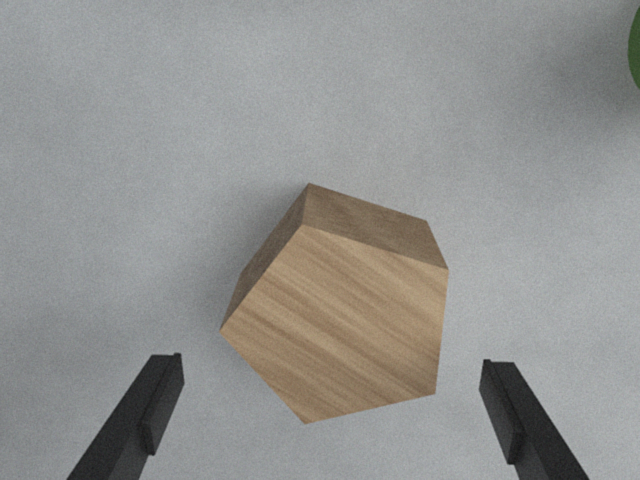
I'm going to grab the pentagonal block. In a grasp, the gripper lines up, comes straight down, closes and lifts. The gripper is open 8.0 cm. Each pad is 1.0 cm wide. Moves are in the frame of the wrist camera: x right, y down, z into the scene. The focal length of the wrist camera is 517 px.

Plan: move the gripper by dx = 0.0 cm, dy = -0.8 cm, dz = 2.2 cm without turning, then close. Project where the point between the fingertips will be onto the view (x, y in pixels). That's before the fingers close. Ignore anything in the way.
(329, 328)

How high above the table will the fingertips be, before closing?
2.0 cm

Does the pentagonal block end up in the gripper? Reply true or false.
true

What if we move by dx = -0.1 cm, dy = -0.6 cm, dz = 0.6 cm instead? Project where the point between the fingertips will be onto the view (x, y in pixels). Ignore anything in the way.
(327, 344)

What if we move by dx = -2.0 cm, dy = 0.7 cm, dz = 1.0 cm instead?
(259, 386)

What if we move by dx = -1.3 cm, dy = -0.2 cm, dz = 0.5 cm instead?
(282, 358)
